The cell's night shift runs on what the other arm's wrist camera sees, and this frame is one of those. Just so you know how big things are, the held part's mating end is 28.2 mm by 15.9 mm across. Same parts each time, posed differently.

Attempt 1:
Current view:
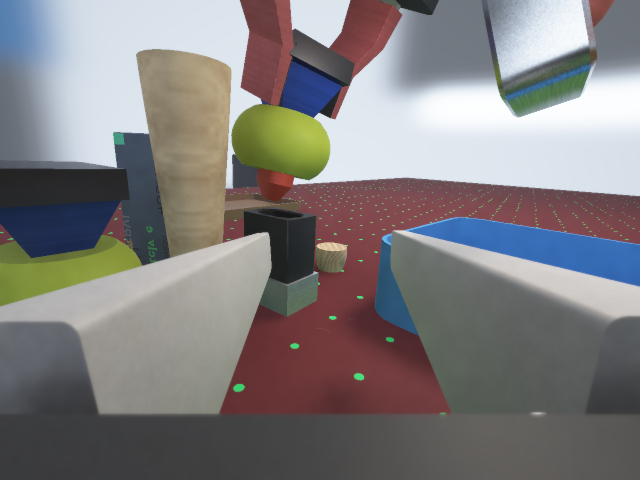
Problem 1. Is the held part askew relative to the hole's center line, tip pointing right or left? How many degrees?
11° left
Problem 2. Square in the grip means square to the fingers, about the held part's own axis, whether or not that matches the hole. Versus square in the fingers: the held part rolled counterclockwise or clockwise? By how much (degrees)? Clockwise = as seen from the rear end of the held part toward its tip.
21° clockwise
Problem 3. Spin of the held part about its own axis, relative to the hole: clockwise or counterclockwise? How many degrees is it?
20° clockwise
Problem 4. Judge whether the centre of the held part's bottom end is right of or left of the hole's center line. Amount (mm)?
5.5 mm left

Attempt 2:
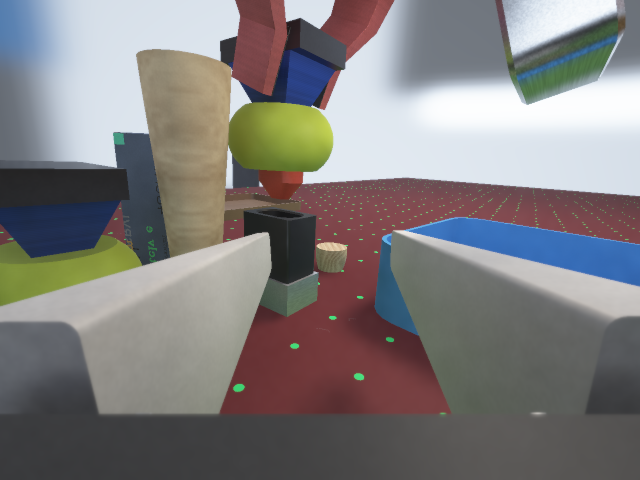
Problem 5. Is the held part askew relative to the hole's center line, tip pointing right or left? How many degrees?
0°
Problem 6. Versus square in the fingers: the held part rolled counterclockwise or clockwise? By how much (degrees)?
0°
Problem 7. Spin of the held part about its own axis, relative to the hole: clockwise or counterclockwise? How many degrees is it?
0°
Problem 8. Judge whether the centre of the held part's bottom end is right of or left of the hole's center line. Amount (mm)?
0.0 mm

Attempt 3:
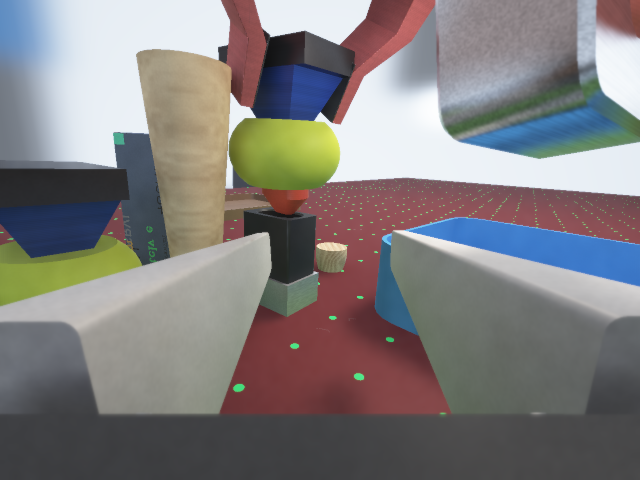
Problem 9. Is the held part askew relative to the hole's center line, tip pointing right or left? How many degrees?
1° right
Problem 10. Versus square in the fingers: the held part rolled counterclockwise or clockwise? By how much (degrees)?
18° counterclockwise
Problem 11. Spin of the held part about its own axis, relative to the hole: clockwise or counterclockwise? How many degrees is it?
1° clockwise
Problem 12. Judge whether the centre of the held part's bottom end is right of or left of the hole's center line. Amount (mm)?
2.8 mm right

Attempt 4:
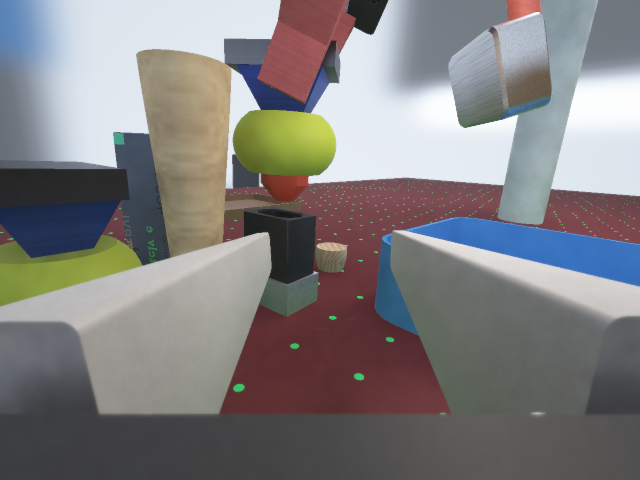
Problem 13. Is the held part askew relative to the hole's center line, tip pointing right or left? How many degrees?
0°
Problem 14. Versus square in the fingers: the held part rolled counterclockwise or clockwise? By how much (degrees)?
7° clockwise
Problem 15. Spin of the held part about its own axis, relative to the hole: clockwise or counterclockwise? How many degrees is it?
30° counterclockwise
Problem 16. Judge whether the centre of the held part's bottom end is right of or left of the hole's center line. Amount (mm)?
2.4 mm right

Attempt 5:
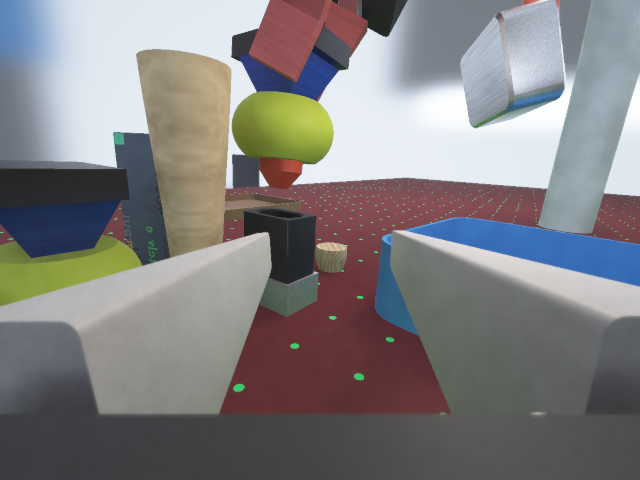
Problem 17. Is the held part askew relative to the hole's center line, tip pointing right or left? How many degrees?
4° left
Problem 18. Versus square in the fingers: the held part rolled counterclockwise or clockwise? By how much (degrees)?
30° clockwise
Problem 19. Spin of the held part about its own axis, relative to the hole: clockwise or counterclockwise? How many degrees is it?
0°
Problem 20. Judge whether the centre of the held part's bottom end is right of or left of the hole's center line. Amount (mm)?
0.9 mm left

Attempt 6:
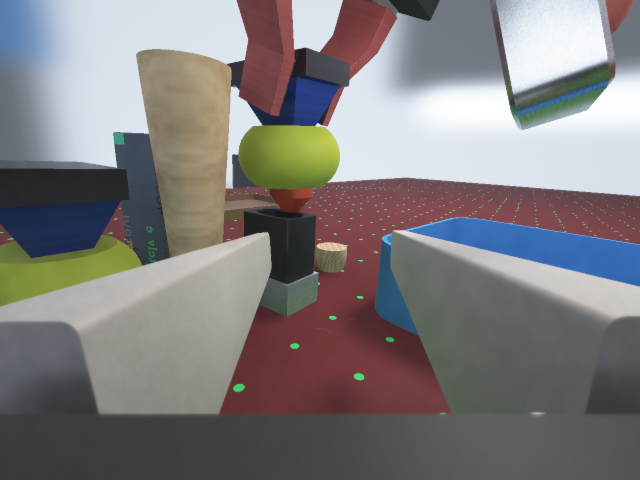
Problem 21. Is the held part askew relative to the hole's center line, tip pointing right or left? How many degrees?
3° right
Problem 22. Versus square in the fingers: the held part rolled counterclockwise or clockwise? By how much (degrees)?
2° clockwise
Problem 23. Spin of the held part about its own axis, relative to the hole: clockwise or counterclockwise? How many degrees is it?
0°
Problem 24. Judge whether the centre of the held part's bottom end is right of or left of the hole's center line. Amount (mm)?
6.5 mm right

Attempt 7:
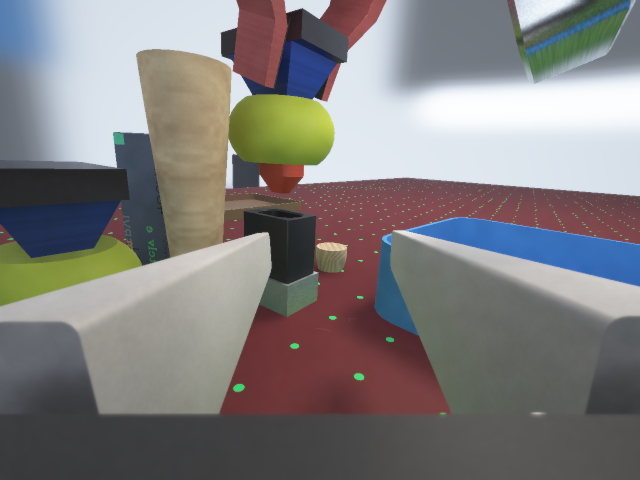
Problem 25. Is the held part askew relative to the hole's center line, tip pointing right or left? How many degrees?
0°
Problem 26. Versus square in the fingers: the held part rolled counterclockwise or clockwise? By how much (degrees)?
0°
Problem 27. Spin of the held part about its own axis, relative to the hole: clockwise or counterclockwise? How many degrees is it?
0°
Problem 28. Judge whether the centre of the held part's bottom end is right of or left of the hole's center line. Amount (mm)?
0.2 mm right

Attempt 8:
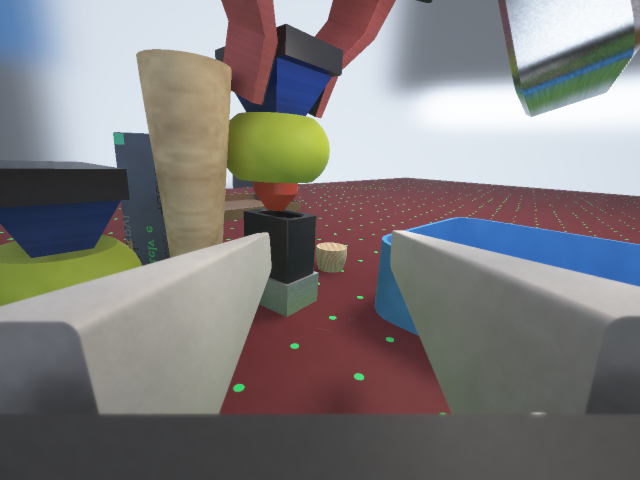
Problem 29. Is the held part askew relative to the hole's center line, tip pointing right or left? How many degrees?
0°
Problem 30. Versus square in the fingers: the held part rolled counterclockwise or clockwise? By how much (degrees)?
6° clockwise
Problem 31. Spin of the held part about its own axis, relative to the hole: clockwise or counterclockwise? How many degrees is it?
6° clockwise
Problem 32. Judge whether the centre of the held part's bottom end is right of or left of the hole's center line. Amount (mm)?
2.7 mm left
